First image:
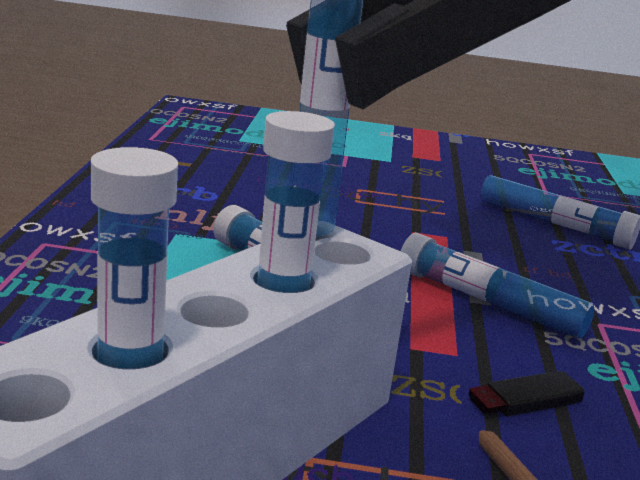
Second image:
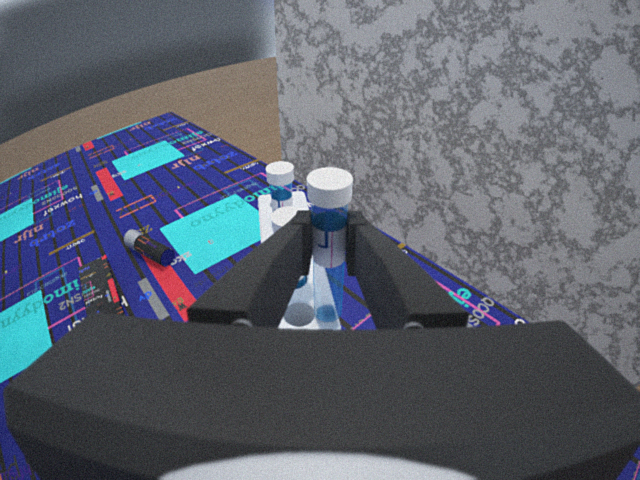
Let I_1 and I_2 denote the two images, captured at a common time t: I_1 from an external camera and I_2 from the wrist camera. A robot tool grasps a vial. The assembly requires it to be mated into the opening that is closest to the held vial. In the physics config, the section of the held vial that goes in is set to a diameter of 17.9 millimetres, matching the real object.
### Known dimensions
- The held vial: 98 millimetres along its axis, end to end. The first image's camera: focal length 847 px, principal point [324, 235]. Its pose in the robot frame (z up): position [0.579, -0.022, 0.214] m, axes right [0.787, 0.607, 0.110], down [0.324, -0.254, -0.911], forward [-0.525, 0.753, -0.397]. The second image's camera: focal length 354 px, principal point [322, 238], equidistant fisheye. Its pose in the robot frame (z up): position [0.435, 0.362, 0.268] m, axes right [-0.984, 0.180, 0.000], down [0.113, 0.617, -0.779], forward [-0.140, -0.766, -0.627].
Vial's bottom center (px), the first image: [311, 227]
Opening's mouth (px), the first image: [342, 250]
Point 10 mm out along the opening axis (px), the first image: [345, 225]
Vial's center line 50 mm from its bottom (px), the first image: [325, 99]
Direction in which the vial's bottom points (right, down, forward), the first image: [-0.11, 0.91, 0.40]
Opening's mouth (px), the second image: [299, 313]
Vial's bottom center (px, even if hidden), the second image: [327, 312]
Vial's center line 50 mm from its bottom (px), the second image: [328, 254]
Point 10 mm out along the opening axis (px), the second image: [298, 303]
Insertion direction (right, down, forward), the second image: [0.00, 0.78, 0.63]
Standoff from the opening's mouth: 2 mm
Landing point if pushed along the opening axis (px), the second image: [327, 313]
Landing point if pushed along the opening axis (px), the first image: [310, 231]
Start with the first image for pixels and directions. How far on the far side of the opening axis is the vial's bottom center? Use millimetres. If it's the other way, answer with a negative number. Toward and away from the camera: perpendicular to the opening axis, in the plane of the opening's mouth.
14
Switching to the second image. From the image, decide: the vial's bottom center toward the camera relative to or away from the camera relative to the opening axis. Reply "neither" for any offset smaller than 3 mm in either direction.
neither
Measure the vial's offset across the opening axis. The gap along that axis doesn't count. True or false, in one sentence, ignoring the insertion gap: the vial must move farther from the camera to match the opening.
True, it must move farther from the camera.
